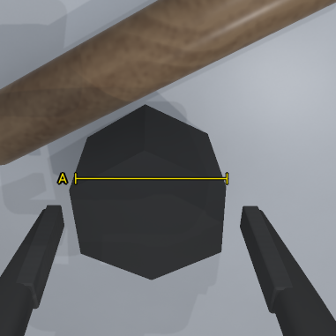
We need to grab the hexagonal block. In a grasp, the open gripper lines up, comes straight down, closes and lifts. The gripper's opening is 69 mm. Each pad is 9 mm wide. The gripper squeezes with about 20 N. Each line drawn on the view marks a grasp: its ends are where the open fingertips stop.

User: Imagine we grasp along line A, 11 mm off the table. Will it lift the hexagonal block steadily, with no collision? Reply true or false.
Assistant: true
